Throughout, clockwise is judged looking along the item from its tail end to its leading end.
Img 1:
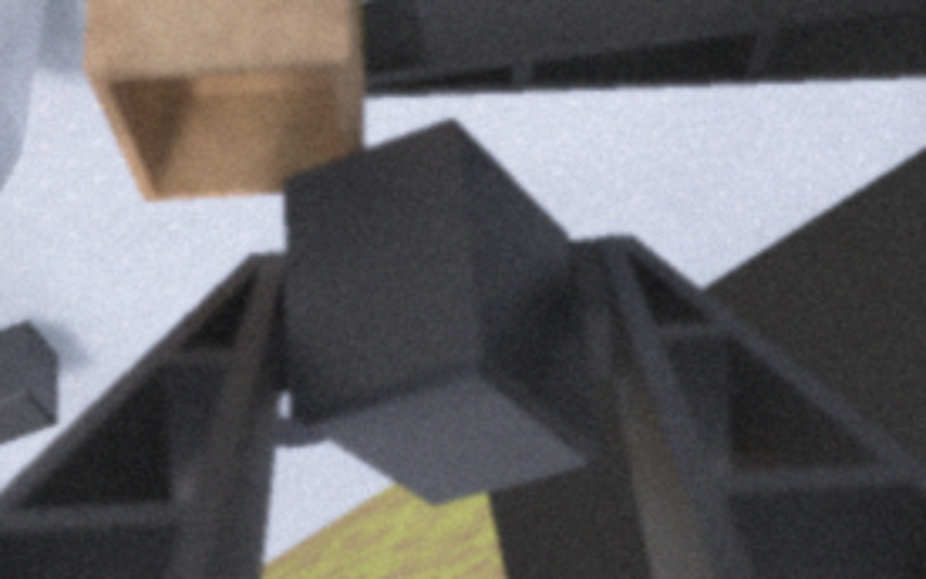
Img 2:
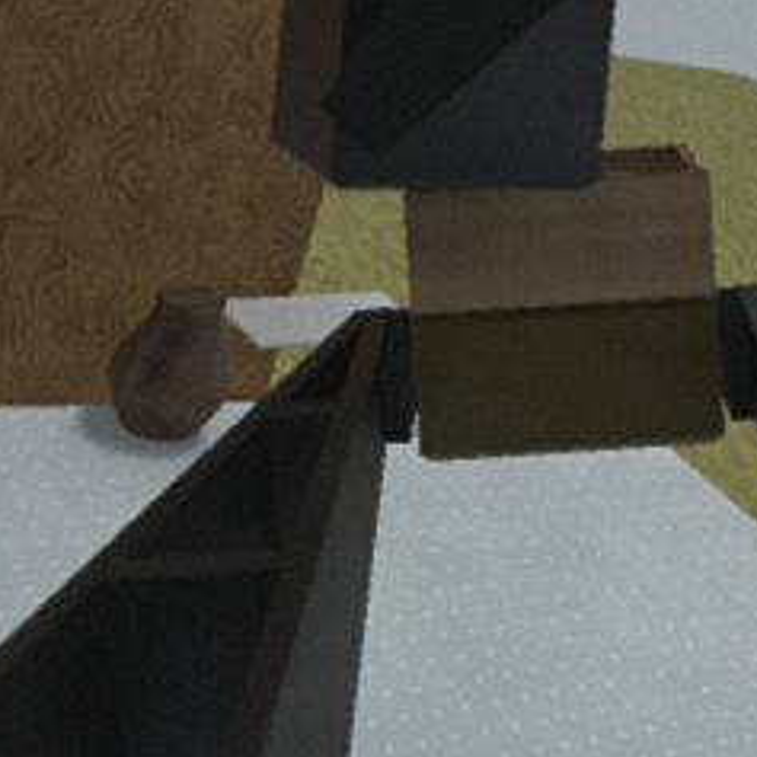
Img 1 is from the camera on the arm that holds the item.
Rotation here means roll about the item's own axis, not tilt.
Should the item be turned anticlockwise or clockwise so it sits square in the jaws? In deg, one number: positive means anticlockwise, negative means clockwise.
-25.8
